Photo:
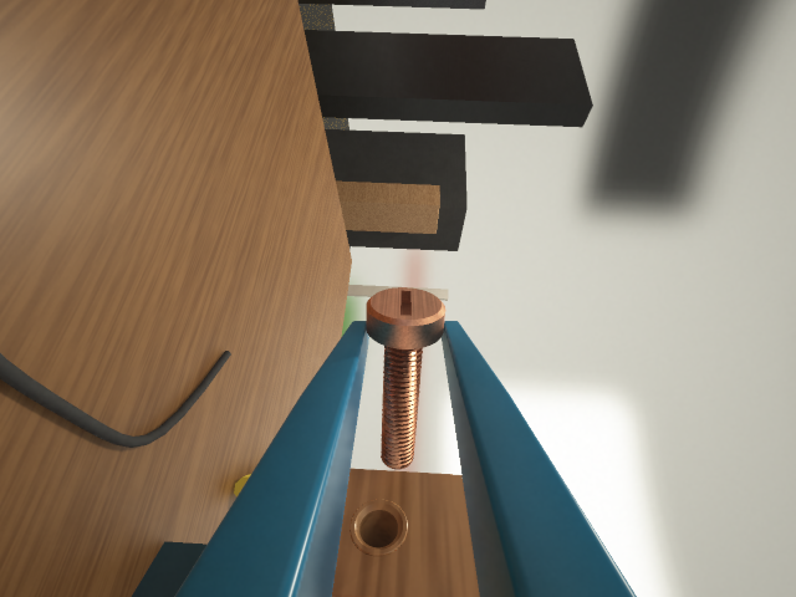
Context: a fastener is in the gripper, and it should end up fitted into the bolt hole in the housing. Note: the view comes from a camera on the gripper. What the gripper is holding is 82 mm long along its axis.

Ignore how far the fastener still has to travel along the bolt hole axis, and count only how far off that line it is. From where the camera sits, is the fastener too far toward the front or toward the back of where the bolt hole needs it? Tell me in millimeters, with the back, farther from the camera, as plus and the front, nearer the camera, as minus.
+28 mm
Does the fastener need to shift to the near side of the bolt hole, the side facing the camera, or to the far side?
near
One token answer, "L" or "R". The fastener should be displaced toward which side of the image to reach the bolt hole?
L
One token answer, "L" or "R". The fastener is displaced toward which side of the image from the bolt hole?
R
